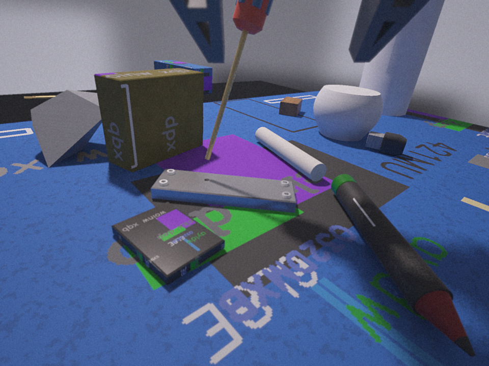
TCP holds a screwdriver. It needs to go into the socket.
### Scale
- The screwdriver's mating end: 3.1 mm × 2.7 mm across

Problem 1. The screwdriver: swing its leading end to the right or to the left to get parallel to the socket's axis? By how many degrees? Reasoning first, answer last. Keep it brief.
Leading end at (207, 159)
50 mm back along its center line: (232, 74)
If it were straight, that would be at (208, 70)
The difference has a component of 24.7 px to the right
At about 1.9 px/mm, that's 24.7 / 1.9 = 13.0 mm
Its tail end leans asin(13.0 / 50) = 15° that way, so its leading end points to the left
Answer: 15° right
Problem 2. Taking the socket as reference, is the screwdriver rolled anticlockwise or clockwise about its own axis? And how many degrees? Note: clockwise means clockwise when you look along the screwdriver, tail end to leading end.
Unclear from this view: somewhere between 48° clockwise and 41° anticlockwise. I'd look again from closer, or from another side.
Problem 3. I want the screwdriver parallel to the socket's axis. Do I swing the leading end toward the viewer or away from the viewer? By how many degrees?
7° away
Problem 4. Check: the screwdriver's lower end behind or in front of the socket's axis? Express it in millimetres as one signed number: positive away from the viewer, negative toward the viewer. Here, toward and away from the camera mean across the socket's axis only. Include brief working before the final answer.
Leading end at (207, 159), socket at (206, 179)
Gap along the axis ≈ 11.4 mm
Pushed straight in, it lands at (206, 175)
Its miss has a component of 3.9 px away from the viewer
Scale that way ≈ 0.76 px/mm
Offset = 3.9 / 0.76 = 5.1 mm
Answer: 5.1
